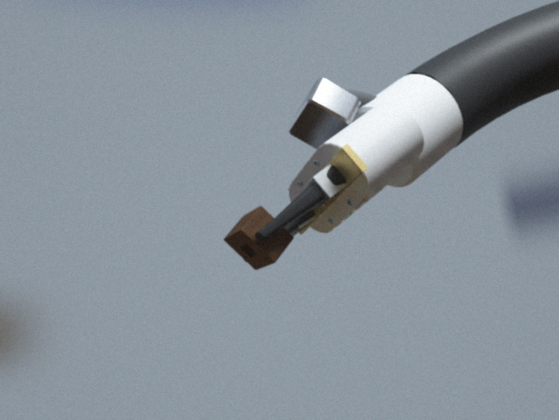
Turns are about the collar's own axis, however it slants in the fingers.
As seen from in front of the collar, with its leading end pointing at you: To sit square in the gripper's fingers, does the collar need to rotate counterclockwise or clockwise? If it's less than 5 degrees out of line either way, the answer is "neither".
counterclockwise

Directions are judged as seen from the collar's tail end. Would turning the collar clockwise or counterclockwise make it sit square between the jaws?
clockwise

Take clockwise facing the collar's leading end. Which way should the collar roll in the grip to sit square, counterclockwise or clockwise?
counterclockwise
